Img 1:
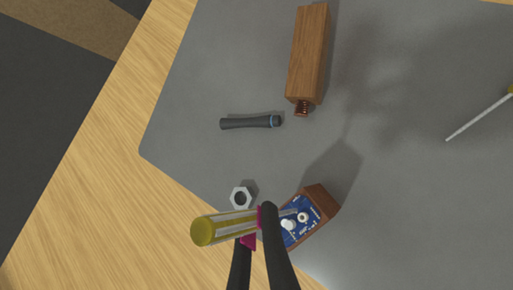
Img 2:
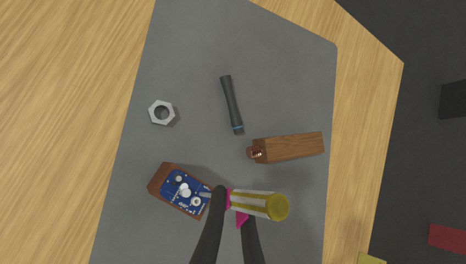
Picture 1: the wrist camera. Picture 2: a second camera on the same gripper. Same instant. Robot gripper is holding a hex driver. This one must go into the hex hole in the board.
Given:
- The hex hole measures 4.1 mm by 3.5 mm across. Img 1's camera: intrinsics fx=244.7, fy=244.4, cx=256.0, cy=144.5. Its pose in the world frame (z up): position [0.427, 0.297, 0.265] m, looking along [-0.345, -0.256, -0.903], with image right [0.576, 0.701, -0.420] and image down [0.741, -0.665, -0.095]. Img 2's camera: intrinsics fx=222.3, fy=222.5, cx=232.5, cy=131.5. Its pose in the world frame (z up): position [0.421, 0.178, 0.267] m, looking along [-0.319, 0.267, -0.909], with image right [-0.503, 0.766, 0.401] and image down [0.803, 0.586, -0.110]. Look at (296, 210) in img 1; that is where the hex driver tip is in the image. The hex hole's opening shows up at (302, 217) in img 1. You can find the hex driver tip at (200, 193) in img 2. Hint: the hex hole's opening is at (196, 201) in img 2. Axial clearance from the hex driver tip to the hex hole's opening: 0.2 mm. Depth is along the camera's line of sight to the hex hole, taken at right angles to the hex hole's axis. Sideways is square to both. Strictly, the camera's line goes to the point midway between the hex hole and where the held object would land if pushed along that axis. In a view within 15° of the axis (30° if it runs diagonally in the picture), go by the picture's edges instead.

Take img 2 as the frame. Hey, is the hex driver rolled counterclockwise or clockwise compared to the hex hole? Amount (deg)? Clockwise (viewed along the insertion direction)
Hard to tell from this view: probably between 39 degrees clockwise and 13 degrees counterclockwise. A closer look or another angle would help.

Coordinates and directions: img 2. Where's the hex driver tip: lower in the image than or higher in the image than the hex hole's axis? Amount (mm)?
Higher, 6.6 mm

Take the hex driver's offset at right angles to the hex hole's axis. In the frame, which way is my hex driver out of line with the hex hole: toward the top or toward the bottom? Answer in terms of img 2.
top
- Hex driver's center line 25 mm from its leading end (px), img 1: (283, 213)
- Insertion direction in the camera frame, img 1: [0.47, 0.16, 0.87]
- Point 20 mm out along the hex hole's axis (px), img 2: (204, 204)
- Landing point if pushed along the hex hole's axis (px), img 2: (200, 193)
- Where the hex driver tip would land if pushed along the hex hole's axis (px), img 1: (296, 210)

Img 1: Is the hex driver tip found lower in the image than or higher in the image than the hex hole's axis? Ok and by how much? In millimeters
Higher, 6.2 mm

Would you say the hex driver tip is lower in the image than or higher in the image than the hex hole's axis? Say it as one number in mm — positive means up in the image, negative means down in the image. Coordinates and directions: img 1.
6.2

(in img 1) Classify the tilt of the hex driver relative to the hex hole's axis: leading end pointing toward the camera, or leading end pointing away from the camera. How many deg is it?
Toward, 1 degree

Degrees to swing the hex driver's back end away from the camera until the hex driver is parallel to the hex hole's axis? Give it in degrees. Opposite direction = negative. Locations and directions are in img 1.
-1
